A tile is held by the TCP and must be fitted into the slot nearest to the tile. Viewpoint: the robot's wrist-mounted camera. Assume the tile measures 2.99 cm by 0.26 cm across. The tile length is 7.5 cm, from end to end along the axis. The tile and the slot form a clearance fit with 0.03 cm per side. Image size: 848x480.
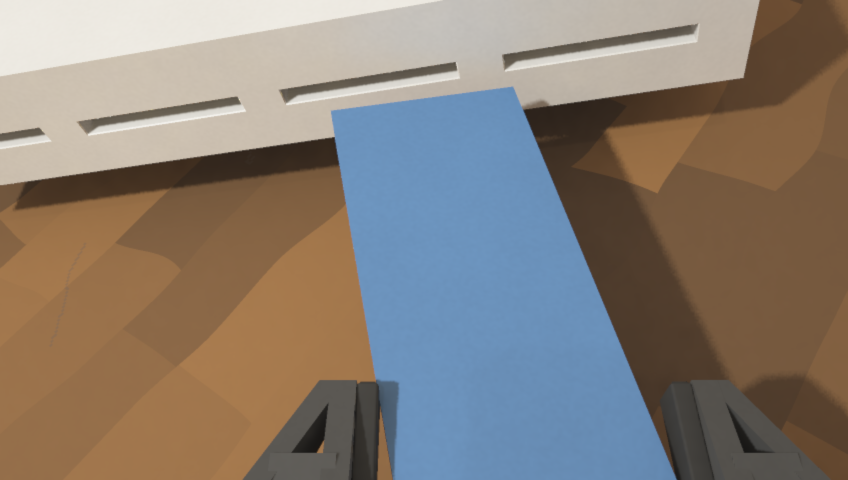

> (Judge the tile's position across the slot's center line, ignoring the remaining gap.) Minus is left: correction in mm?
-9.2 mm

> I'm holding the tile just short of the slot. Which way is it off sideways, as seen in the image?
Right.

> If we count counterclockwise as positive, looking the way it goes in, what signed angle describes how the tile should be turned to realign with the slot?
11°

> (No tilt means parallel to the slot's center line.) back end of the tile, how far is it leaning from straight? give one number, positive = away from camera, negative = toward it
-2°

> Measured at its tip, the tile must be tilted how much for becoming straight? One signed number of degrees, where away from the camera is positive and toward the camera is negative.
-2°

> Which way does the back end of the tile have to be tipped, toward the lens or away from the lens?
Away from the lens

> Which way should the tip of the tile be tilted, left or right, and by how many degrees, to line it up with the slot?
Right, 11 degrees

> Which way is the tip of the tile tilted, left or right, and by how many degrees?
Left, 11 degrees

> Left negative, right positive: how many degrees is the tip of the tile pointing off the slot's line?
-11°

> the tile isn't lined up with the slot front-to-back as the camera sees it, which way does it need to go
back, away from the camera

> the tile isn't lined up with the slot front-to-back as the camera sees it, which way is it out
forward, toward the camera

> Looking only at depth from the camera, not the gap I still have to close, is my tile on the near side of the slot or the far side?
It's on the near side.
